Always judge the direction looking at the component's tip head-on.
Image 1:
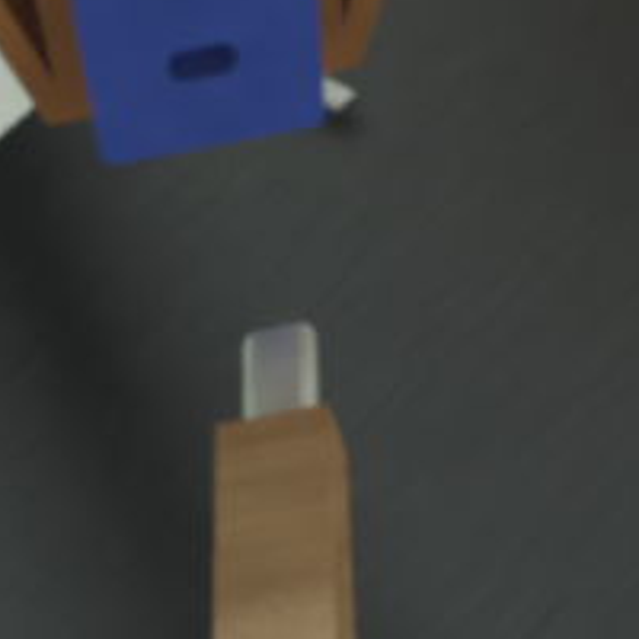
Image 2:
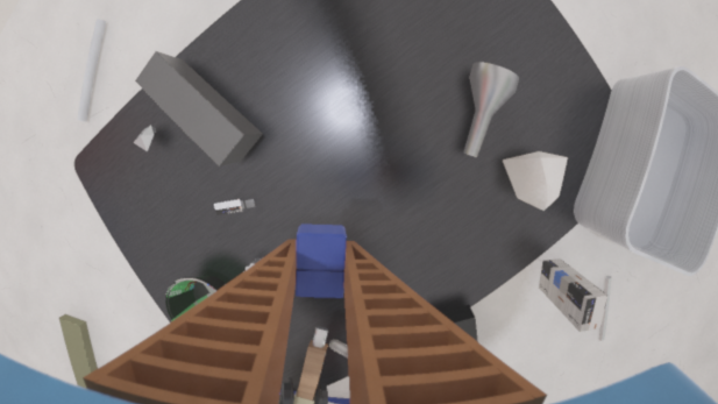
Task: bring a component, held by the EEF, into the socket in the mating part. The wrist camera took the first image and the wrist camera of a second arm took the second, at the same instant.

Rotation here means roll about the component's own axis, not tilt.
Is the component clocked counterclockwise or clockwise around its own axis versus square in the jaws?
Clockwise

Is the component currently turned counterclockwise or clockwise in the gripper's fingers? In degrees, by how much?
19° clockwise
